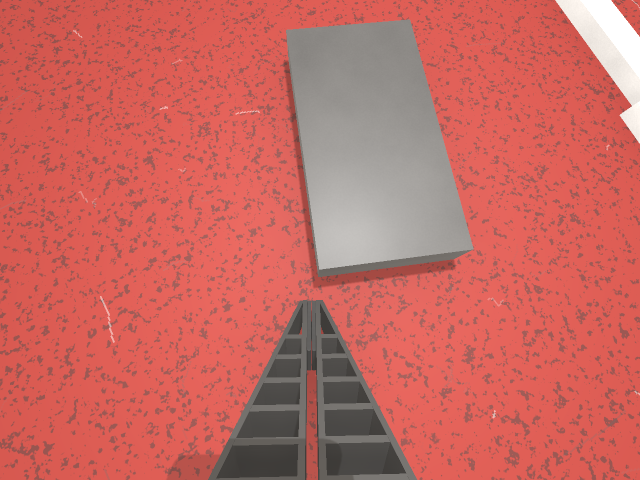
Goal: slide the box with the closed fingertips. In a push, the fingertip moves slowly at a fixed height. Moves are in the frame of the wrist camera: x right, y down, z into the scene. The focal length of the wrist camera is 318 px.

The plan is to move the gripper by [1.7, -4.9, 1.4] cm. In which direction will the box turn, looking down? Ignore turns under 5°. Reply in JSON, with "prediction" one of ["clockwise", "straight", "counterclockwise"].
{"prediction": "straight"}

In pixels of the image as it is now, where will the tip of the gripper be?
[345, 212]

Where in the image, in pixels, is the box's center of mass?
[366, 140]

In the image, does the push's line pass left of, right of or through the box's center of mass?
Through it
